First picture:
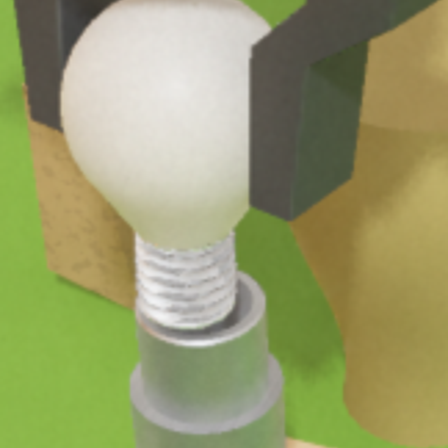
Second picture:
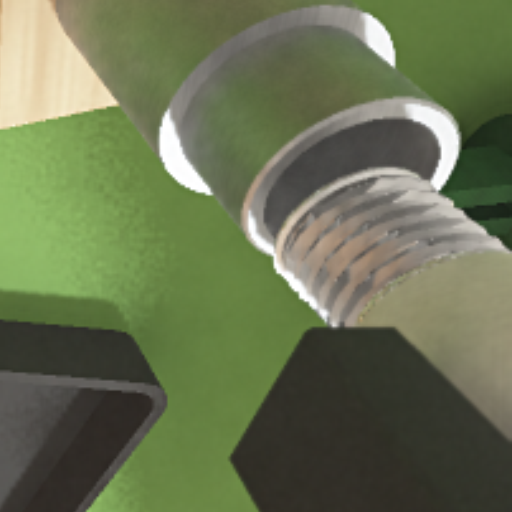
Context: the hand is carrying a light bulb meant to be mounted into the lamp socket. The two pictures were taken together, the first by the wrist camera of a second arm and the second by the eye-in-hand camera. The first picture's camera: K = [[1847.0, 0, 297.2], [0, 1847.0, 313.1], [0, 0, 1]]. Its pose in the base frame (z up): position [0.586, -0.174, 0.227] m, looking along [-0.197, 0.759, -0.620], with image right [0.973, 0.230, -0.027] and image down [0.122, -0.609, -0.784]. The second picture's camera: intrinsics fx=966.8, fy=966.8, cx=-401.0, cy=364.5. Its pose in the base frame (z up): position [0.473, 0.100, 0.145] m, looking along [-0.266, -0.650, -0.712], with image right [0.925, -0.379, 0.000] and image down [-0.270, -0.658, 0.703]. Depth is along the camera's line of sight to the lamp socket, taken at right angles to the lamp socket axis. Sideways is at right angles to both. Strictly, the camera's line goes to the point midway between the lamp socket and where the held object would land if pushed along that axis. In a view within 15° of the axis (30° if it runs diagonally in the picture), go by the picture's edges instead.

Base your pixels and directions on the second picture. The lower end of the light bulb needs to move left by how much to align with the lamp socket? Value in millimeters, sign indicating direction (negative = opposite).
-2.3
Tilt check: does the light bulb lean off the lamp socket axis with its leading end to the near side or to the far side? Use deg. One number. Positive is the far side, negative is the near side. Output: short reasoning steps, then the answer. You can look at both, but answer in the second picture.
If it were straight, the light bulb would be seen about 50° from end-on
It's seen about 50° from end-on
Its rear end leans 50 - 50 = 0°
Answer: 0
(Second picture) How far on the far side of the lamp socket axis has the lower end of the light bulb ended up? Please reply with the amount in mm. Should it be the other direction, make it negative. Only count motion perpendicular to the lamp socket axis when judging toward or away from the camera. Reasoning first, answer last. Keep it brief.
The second picture: leading end at (346, 224), lamp socket at (349, 186)
The first picture: leading end at (187, 301), lamp socket at (200, 301)
Let g be the gap along the axis, d the offset away from the second picture's camera, and s the offset to the right in the second picture
s ≈ -2.3 mm
In the second picture it looks 2.8 mm out along the axis: 0.75 g + 0.66 d + 0.01 s = 2.8
In the first picture it looks 0.2 mm out along the axis: 0.79 g - 0.6 d + 0.13 s = 0.2
Solving: g = 2.1 mm, d = 1.9 mm
Answer: +1.9
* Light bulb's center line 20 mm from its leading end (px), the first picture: (182, 182)
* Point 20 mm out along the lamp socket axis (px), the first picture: (191, 185)
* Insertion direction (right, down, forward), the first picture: [0.03, 0.78, 0.62]
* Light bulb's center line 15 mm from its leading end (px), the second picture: (449, 324)
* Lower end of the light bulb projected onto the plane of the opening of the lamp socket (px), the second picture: (335, 212)
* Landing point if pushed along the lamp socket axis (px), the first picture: (188, 312)
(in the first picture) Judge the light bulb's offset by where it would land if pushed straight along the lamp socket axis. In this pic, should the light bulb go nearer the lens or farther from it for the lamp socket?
Farther
